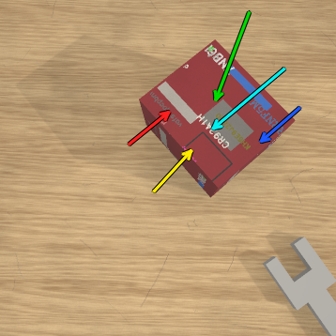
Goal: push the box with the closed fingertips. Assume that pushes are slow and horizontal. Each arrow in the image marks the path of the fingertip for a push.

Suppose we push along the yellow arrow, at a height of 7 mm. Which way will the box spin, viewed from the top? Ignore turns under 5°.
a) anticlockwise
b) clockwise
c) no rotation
c
